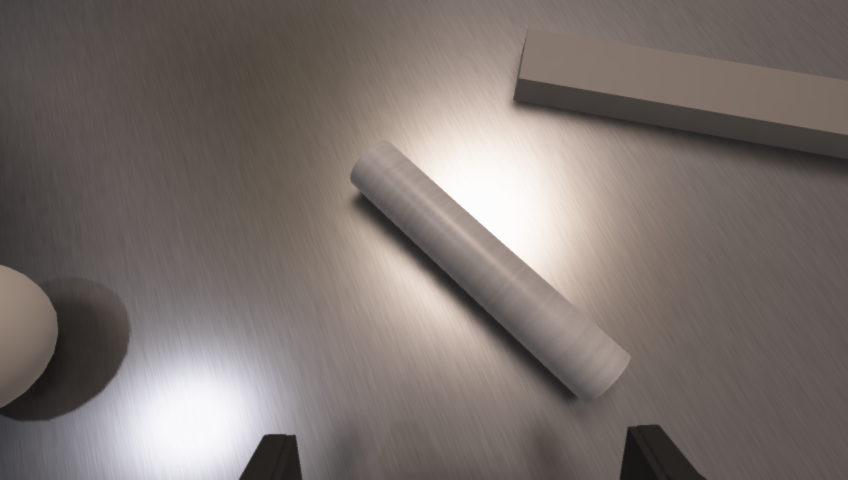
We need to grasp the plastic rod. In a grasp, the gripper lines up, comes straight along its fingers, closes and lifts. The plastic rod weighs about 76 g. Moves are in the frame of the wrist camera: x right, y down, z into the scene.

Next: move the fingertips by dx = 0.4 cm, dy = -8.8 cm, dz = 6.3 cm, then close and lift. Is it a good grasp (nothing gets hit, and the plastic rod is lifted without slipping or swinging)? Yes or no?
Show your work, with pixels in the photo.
Open fingertips: [347, 191] and [570, 185]
Their height above the table: 3.1 cm
Way in: clear.
The fingers overlap it by 0.4 cm from their tips.
They meet a corner or a slope.
That's too steep for friction to hold.
Answer: No

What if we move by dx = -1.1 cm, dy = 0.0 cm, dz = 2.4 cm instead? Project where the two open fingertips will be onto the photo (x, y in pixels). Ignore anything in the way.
[286, 429] and [562, 422]

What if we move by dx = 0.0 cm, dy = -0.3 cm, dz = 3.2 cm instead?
[323, 411] and [586, 404]

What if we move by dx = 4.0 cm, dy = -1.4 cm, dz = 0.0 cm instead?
[431, 415] and [753, 407]

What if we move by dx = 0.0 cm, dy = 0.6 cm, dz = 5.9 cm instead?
[336, 408] and [564, 402]

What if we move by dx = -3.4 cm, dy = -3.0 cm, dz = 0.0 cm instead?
[189, 360] and [512, 352]

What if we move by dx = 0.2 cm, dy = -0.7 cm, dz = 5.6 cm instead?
[340, 382] and [571, 376]

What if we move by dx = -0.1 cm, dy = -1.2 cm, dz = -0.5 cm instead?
[291, 429] and [626, 421]
